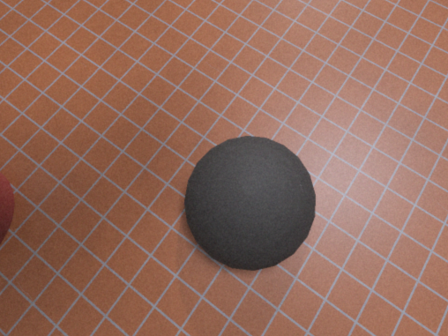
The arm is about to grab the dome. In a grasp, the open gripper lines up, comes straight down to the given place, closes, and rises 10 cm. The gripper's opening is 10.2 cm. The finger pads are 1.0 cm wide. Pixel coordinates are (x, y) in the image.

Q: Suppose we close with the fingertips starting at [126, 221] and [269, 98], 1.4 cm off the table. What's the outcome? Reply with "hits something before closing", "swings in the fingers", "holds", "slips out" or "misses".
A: slips out
